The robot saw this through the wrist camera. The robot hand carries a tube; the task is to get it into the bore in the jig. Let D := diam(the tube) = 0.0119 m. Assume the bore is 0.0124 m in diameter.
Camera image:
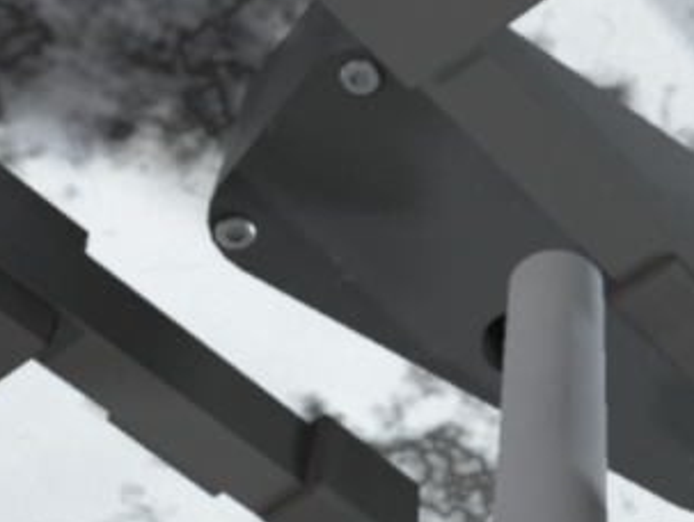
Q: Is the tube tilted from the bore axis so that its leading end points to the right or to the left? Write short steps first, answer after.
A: Leading end at [556, 287]
30 mm back along its center line: [551, 464]
If it were straight, that would be at [571, 450]
The difference has a component of 20.8 px to the left
At about 9.24 px/mm, that's 20.8 / 9.24 = 2.3 mm
Its back end leans asin(2.3 / 30) = 4° that way, so its leading end points to the right
So: Right

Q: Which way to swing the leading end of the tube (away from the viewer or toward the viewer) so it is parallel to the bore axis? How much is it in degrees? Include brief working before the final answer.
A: If it were straight, the tube would be seen about 36° from end-on
It's seen about 40° from end-on
Its back end leans 40 - 36 = 4° away from the viewer, so its leading end points toward the viewer
So: 4 degrees away

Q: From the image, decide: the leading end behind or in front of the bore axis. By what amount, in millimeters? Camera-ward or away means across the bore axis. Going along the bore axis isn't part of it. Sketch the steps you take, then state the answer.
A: Leading end at [556, 287], bore at [523, 343]
Gap along the axis ≈ 16.3 mm
Pushed straight in, it lands at [549, 218]
Its miss has a component of 121.9 px toward the viewer
Scale that way ≈ 5.8 px/mm
Offset = 121.9 / 5.8 = 21.0 mm
So: 21.0 mm in front

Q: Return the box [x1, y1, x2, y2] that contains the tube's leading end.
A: [509, 250, 602, 323]

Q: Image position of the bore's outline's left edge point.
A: [480, 347]

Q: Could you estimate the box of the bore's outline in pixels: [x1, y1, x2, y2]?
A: [480, 308, 565, 376]

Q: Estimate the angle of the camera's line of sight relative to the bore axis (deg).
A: 38

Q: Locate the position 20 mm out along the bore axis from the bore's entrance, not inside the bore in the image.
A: [528, 437]

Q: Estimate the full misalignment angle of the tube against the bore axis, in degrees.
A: 6
